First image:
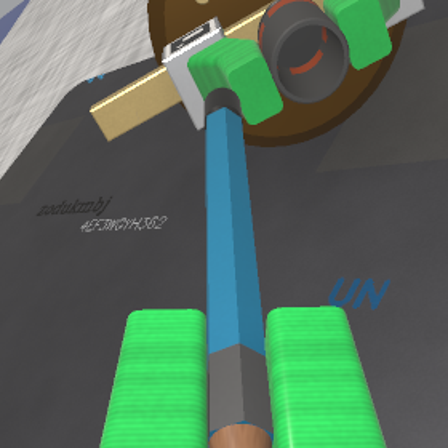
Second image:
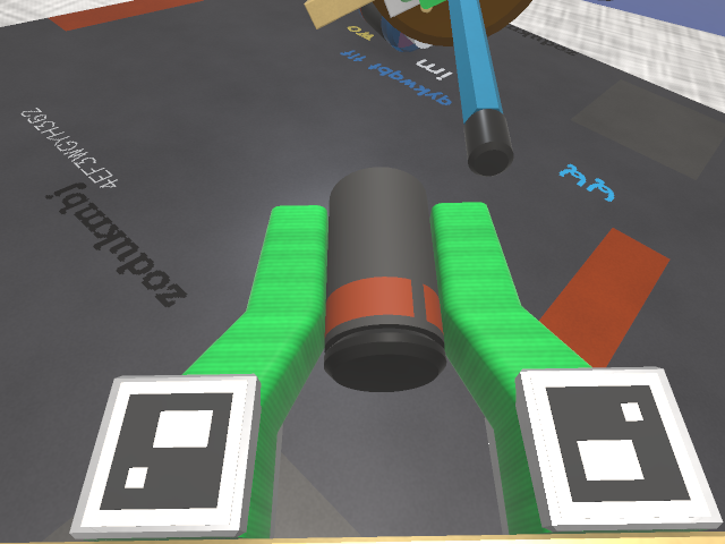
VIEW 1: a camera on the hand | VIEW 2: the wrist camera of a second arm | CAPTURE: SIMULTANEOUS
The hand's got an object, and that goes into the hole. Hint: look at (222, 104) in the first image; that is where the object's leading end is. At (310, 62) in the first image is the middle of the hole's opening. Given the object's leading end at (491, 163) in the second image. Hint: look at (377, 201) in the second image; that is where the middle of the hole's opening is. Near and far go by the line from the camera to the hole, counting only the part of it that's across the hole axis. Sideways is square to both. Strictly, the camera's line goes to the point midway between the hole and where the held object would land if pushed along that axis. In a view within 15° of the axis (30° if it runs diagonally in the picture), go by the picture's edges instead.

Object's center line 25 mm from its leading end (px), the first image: (224, 156)
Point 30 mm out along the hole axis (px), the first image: (337, 103)
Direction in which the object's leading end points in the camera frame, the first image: [0.00, -0.69, 0.72]
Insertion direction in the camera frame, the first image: [-0.04, -0.63, 0.78]
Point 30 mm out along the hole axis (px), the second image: (373, 93)
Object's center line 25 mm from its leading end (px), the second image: (477, 84)
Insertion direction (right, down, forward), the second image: [0.01, 0.84, -0.54]
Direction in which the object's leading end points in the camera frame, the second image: [-0.05, 0.80, -0.60]
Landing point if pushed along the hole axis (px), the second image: (497, 188)
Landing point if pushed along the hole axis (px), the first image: (220, 97)

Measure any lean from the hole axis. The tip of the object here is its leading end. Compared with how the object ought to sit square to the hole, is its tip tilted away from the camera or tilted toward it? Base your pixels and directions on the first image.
Toward it

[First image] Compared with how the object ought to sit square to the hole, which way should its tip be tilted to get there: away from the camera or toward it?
Away from the camera

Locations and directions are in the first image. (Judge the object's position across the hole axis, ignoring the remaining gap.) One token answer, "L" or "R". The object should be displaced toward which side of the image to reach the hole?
R

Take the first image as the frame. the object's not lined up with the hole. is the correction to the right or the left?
to the right

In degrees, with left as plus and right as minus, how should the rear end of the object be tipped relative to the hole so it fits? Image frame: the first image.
-4°

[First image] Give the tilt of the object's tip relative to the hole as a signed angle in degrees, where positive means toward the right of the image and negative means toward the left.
+4°

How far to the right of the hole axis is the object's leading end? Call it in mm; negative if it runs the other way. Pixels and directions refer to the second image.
20.4

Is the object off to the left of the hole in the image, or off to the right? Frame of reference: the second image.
It's off to the right.
